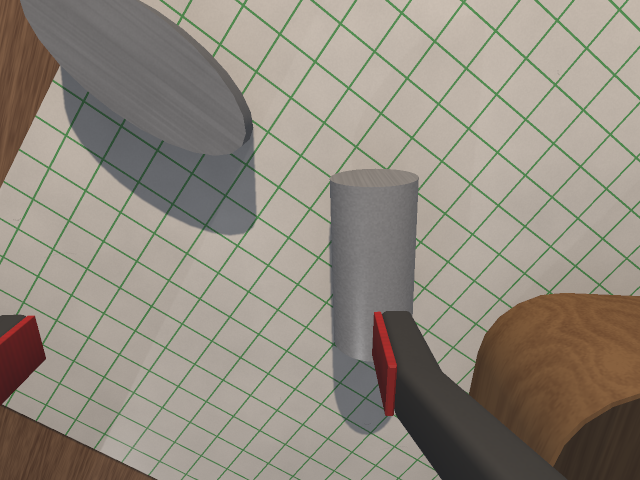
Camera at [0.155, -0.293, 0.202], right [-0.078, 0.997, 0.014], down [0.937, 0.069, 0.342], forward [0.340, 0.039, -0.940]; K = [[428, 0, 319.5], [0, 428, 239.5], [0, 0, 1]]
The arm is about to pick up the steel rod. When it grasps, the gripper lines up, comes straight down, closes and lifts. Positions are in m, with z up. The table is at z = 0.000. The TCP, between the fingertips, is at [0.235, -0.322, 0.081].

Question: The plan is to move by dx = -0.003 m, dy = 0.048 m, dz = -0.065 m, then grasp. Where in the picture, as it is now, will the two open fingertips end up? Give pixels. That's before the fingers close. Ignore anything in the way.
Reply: [228, 262] and [457, 260]

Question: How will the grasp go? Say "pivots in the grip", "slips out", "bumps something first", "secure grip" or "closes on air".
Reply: secure grip

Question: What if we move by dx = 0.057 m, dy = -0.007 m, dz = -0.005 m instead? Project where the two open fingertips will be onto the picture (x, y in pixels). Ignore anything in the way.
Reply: [53, 456] and [335, 452]

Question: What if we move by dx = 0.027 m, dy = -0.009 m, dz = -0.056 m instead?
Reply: [100, 318] and [331, 316]
